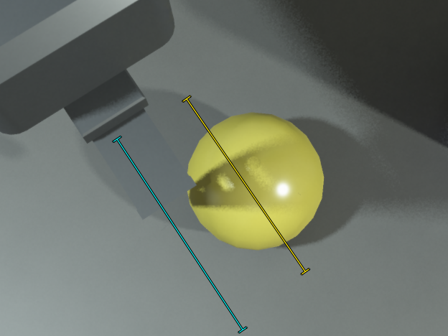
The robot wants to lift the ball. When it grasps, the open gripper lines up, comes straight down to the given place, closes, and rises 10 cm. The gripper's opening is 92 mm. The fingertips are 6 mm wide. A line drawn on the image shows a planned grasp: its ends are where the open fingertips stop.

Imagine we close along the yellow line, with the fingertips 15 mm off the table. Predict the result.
It's held firmly, and lifts cleanly.
